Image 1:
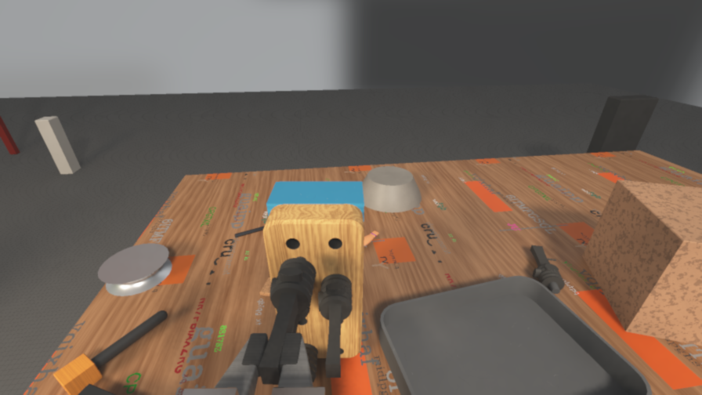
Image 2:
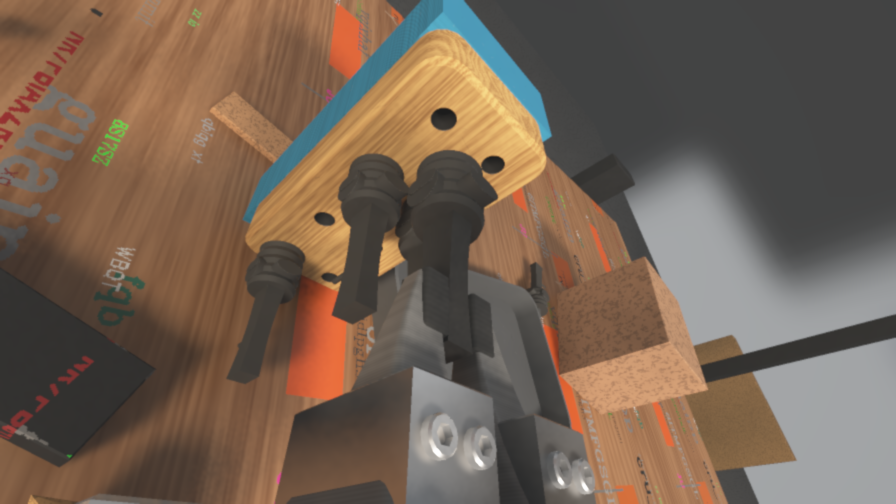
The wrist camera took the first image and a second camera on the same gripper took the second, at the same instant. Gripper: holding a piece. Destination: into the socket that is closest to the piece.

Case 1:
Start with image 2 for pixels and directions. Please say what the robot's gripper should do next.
Swing the piece's back end 2 deg right and 2 deg to the far side, pivoting on its tip. Shift the piece 2.3 mm left and 6.5 mm to the near side. Then push it straight in.
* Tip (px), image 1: [300, 261]
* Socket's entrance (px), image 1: [292, 243]
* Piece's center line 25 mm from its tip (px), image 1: [292, 293]
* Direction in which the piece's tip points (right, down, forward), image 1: [0.04, -0.49, 0.87]
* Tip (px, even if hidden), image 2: [450, 159]
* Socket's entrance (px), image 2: [443, 119]
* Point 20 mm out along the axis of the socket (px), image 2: [443, 158]
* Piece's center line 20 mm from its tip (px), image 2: [448, 201]
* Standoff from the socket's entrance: 12.6 mm
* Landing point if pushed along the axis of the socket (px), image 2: [450, 136]
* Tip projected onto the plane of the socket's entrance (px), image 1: [303, 247]
